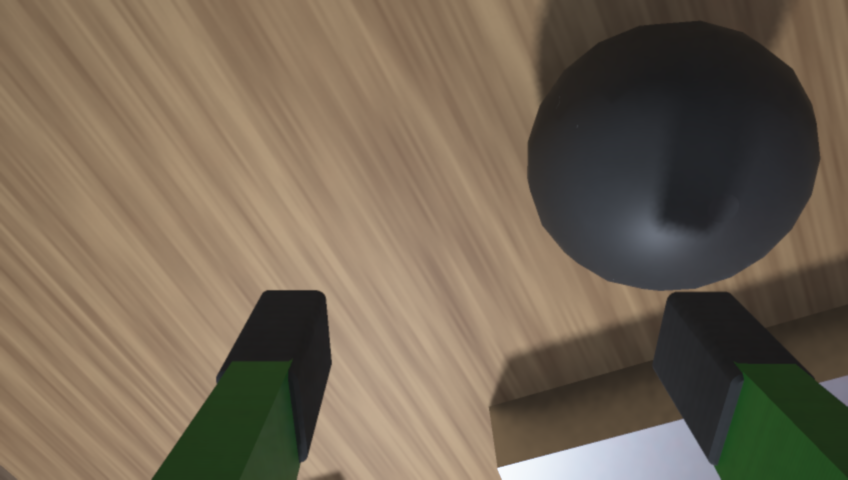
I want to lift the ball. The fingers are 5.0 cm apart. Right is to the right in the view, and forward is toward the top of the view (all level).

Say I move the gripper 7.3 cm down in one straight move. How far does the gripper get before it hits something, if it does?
About 1.8 cm

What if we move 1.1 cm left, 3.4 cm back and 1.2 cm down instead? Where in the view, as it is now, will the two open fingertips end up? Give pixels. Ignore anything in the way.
(296, 437) and (546, 438)

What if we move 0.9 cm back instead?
(333, 375) and (648, 376)

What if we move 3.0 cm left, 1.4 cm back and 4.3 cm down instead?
(237, 273) and (448, 274)
